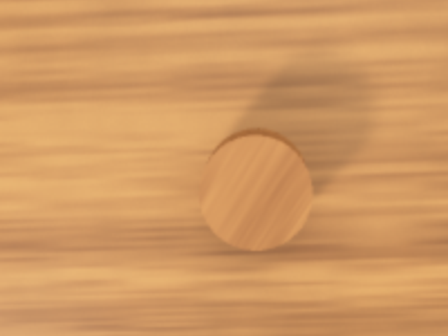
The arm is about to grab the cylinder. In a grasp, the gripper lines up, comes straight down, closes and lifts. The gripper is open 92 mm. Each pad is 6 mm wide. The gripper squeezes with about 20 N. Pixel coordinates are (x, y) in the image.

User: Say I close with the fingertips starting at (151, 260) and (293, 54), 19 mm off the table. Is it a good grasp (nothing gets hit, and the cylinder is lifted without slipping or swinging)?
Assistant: No.
